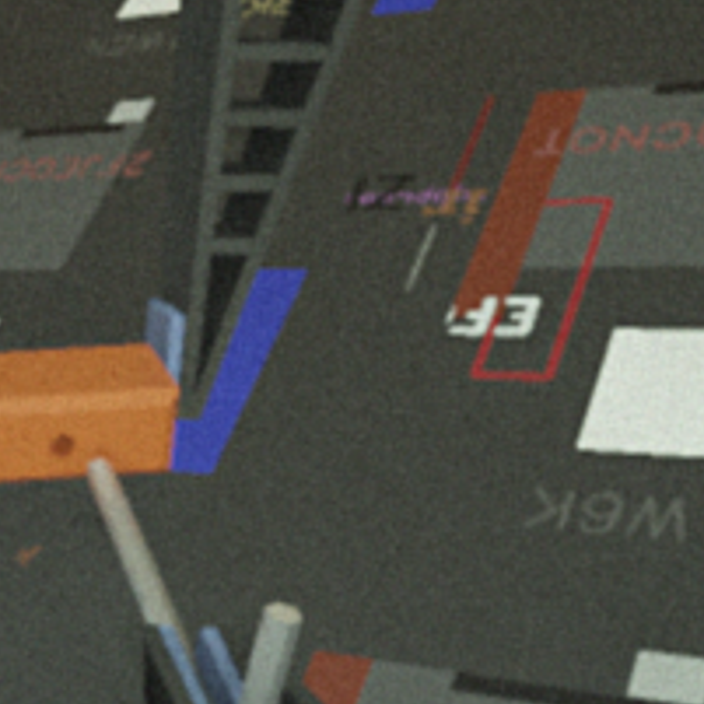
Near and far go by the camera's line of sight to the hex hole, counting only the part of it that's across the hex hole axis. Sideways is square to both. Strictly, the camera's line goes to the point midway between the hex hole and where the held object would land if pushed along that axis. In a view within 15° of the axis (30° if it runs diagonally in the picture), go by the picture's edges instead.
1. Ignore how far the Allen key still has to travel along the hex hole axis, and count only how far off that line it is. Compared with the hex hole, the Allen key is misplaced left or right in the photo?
Right
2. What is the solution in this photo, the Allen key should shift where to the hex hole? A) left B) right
A
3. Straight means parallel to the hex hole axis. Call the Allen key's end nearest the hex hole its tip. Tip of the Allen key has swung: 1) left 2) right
2
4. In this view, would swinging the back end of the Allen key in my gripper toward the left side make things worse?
Yes
